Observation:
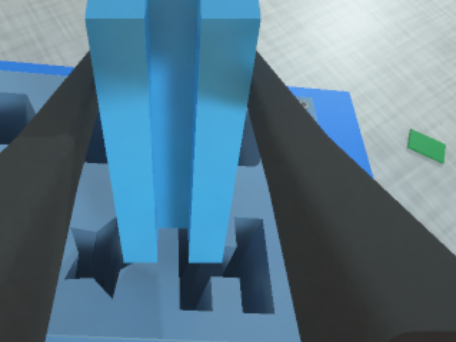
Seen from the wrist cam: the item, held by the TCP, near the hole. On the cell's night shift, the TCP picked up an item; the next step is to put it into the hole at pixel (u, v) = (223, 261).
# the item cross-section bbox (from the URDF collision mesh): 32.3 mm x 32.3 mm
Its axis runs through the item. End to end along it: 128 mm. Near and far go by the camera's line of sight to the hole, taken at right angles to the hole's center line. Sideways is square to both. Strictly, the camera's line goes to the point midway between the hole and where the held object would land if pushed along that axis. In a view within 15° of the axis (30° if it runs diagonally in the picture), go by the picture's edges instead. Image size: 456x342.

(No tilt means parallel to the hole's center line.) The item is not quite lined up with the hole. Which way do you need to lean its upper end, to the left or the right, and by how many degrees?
To the right, 6.5°
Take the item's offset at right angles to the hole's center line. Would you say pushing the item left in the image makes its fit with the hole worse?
Yes
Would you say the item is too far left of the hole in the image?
Yes
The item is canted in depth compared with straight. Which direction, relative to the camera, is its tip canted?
Away from the camera
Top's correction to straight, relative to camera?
7.7° away from the camera.
